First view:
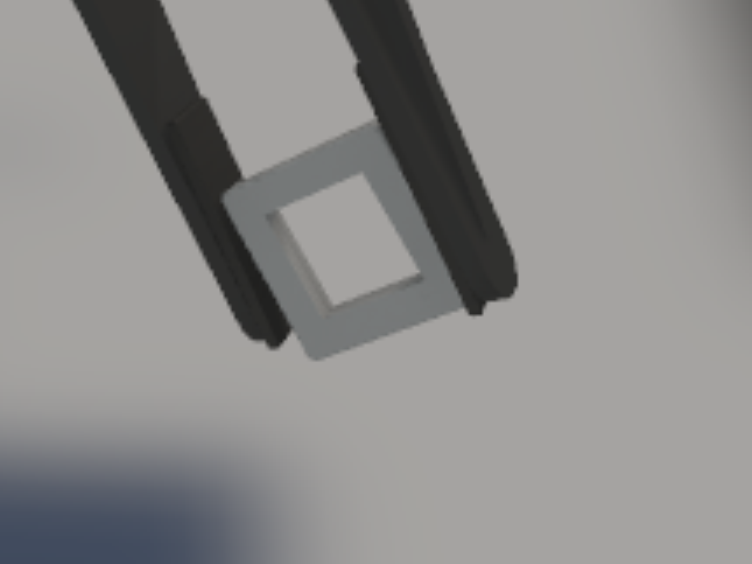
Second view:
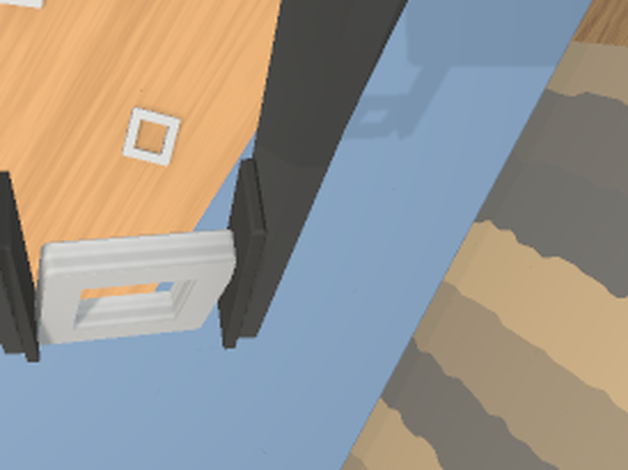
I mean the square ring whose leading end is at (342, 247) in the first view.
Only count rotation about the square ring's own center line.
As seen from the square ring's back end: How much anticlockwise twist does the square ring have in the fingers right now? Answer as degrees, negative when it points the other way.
-8.0
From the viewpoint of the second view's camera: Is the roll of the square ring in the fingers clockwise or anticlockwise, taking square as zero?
Clockwise
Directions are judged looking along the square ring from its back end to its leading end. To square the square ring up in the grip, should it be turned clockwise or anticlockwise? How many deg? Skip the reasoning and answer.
Anticlockwise, 8.0°
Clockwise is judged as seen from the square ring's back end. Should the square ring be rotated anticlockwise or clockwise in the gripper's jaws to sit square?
Anticlockwise
